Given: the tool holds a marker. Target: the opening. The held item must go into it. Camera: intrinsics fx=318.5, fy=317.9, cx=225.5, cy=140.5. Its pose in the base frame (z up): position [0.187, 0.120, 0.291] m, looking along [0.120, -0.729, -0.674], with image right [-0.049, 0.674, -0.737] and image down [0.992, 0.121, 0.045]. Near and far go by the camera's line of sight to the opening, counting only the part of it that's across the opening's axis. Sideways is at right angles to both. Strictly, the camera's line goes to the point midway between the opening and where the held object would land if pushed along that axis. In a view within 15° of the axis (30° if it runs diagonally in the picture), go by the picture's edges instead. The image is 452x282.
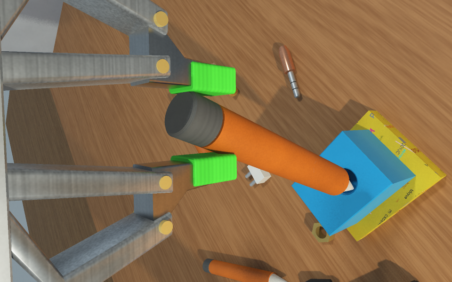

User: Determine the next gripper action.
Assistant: Tilt the marker's back end 18 degrees down in the image and 8 degrees away from the camera, pivoting on its leading end. Shift the marker 7 mm up in the image and 15 mm away from the camera. Then push it straight in.
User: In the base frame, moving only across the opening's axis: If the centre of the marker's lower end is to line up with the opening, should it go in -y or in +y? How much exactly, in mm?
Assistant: -y, 16 mm
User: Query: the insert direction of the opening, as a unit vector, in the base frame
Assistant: [0.00, 0.00, -1.00]
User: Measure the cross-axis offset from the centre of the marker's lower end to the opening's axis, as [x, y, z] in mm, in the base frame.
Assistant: [1.0, -16.4, 0.0]
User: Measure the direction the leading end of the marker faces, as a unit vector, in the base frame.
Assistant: [0.33, 0.02, -0.94]
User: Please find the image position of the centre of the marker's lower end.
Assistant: (352,188)
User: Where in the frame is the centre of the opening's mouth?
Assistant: (343,180)
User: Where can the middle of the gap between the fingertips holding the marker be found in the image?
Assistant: (223,124)
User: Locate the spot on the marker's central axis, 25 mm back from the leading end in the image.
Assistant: (335,180)
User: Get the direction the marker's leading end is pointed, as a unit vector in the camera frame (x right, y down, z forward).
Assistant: [0.69, 0.29, 0.66]
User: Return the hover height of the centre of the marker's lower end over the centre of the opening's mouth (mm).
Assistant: 20 mm
